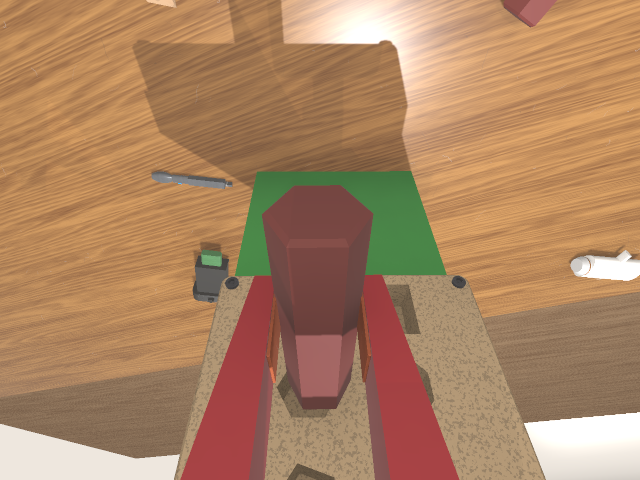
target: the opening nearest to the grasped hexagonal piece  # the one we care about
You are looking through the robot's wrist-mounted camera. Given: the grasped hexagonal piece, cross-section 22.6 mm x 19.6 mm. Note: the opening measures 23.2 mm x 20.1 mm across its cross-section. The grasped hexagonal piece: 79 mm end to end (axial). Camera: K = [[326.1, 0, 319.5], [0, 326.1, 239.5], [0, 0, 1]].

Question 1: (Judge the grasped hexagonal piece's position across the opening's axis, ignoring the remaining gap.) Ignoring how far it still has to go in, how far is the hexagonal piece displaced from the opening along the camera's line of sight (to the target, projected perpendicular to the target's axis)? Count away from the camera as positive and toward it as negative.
+1.4 mm
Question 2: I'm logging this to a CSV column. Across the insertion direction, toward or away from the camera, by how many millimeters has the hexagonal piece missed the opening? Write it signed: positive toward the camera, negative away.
-1.4
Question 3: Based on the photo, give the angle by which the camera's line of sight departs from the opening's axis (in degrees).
19 deg
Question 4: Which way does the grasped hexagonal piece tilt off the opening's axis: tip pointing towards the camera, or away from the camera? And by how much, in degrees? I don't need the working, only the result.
towards, 4 deg
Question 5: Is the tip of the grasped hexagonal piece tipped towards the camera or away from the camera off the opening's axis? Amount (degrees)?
towards, 4 deg
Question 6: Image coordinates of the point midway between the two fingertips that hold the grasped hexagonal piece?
x=318, y=288
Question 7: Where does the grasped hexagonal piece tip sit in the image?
x=319, y=381
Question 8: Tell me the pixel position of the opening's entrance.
x=308, y=387
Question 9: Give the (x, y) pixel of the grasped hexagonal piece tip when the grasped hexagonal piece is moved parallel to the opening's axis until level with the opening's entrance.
x=319, y=382
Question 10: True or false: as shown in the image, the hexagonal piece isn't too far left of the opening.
True
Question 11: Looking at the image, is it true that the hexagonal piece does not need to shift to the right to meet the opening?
Yes
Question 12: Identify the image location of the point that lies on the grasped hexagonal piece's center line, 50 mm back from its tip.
x=318, y=297
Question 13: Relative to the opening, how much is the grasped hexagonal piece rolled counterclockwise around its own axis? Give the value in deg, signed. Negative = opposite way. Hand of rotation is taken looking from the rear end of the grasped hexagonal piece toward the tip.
0
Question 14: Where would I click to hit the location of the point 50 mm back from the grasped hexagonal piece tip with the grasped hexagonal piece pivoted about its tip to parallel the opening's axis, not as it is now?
x=319, y=308
